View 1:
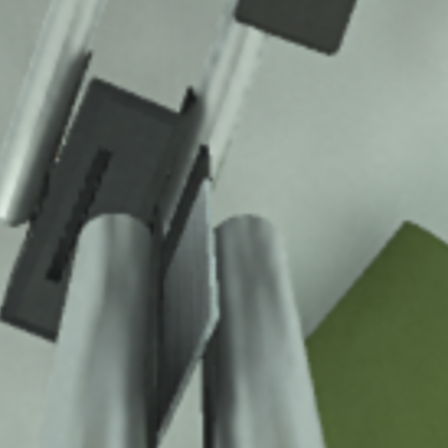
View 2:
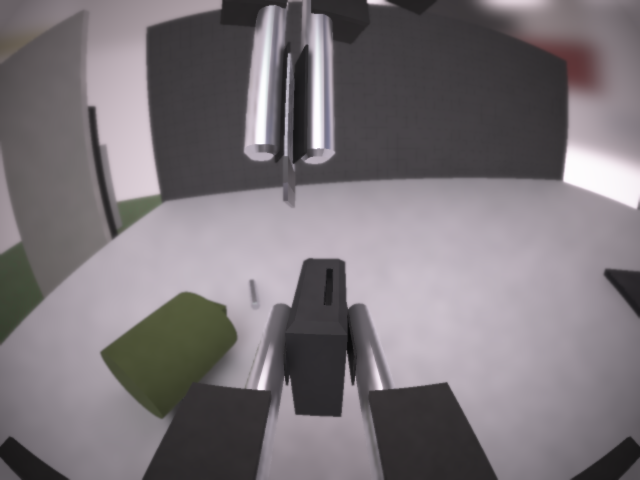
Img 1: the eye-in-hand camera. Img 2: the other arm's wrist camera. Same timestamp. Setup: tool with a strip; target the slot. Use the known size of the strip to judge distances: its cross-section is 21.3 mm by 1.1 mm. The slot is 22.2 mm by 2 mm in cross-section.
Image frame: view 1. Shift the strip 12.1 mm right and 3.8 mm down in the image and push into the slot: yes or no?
No. That move goes the wrong way. Tilt the strip's back end 6.8° right and 18.7° up in the image, pivoting on its leading end. Roll it 4.5° clockwise, as seen from its back end. Shift the strip 12.1 mm left and 3.8 mm down in the image. Then guide it straight in.
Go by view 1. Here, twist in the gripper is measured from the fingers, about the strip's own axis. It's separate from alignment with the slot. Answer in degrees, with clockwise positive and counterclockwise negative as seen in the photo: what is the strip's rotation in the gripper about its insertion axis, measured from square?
+19.1°
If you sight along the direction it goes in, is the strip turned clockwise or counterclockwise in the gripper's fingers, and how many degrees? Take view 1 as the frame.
Clockwise, 19.1 degrees
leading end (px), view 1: (176, 218)
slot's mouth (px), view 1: (78, 216)
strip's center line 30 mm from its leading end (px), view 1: (174, 358)
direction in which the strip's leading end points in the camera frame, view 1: [-0.01, -0.25, 0.97]
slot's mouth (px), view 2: (328, 284)
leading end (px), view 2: (289, 205)
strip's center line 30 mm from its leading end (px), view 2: (291, 97)
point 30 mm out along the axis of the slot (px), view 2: (329, 190)
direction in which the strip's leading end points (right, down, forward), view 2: [0.00, 1.00, 0.04]
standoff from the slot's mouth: 28.0 mm
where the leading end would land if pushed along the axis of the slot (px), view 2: (295, 297)
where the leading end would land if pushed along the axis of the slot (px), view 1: (155, 192)
